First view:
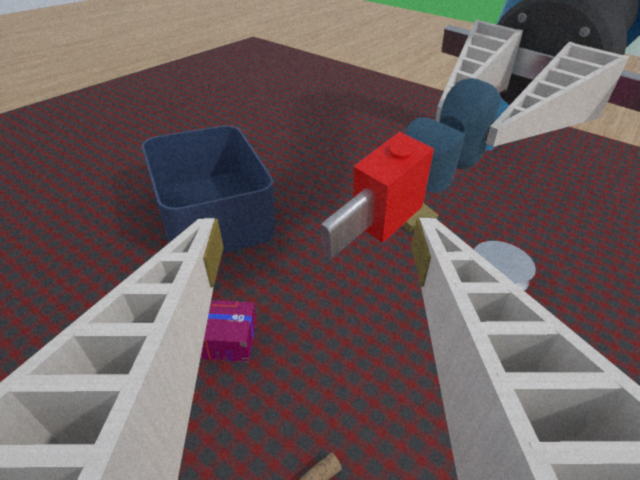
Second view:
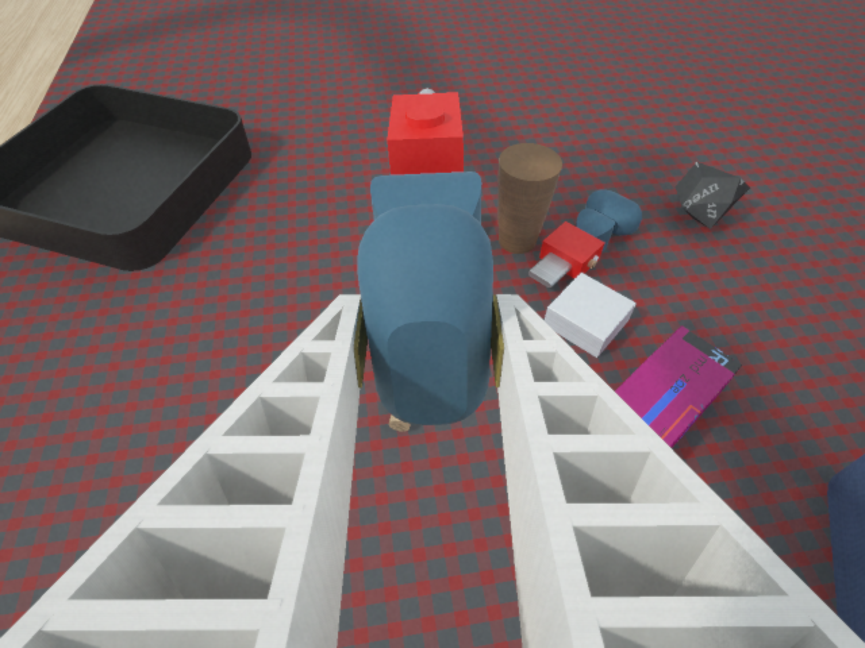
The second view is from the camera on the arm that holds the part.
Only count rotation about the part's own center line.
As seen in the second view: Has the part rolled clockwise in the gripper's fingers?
no
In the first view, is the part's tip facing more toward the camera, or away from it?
toward
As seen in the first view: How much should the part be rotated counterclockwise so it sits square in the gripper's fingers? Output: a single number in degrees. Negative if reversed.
+3
